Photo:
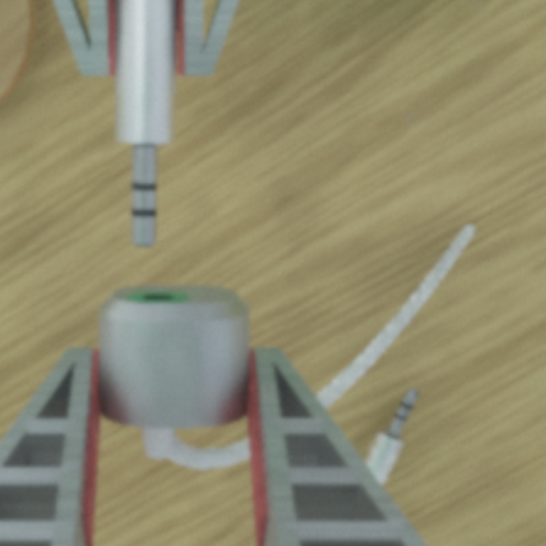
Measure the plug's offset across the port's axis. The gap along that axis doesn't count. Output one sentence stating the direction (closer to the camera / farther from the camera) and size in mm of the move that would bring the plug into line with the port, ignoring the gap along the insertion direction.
Move it 8.2 mm closer to the camera.
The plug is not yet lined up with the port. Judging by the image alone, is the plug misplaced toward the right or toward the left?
Toward the left
